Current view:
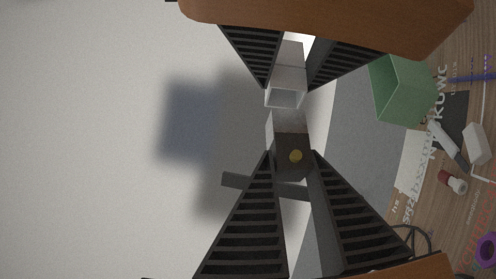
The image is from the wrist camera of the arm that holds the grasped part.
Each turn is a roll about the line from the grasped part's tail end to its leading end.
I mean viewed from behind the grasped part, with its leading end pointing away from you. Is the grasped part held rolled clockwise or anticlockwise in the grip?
Clockwise
